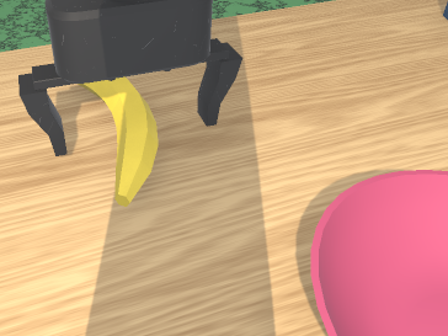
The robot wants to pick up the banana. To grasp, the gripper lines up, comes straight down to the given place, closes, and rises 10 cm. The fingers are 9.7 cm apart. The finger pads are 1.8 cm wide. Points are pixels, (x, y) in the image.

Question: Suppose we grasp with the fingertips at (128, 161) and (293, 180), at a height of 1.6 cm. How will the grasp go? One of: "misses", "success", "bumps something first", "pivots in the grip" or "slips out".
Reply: bumps something first
